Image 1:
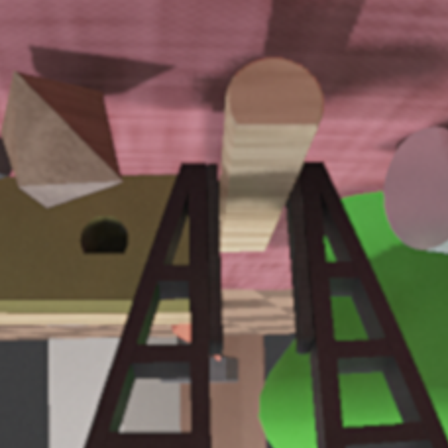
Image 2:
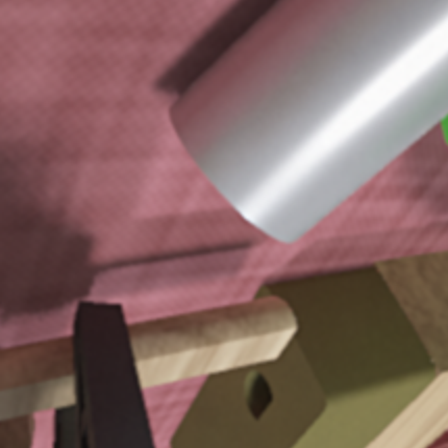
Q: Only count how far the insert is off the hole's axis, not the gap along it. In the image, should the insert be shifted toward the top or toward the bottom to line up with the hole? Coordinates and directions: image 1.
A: Toward the top
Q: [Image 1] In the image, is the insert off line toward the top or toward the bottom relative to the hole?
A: Toward the bottom
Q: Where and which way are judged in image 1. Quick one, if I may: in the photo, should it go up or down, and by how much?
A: Up, 0.8 mm
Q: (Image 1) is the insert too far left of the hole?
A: no
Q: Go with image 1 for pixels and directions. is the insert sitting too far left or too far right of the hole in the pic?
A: too far right
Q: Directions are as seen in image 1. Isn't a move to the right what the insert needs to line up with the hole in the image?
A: No
